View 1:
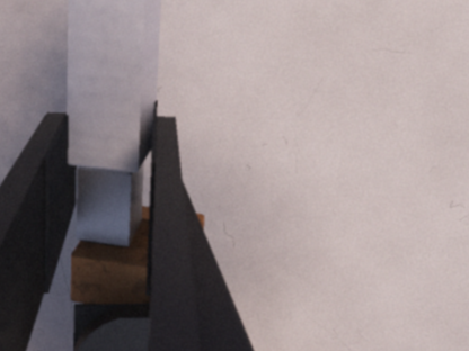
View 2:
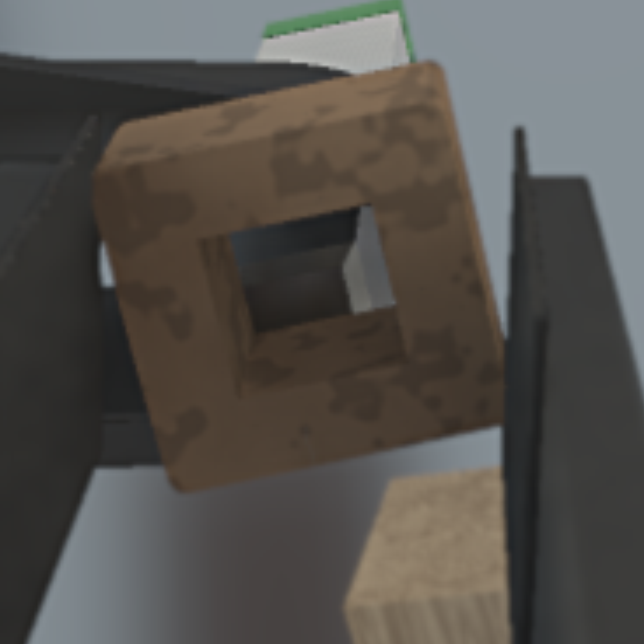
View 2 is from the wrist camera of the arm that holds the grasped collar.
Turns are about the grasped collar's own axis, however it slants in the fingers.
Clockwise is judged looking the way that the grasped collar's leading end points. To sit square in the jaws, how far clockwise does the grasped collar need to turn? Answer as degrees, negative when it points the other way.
+14

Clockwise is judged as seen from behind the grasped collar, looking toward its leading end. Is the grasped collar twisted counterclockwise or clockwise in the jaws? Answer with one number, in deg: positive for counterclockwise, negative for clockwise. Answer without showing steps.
+14

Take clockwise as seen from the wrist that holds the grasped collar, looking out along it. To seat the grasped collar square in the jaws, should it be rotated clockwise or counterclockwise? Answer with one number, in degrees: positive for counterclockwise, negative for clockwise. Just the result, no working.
-14
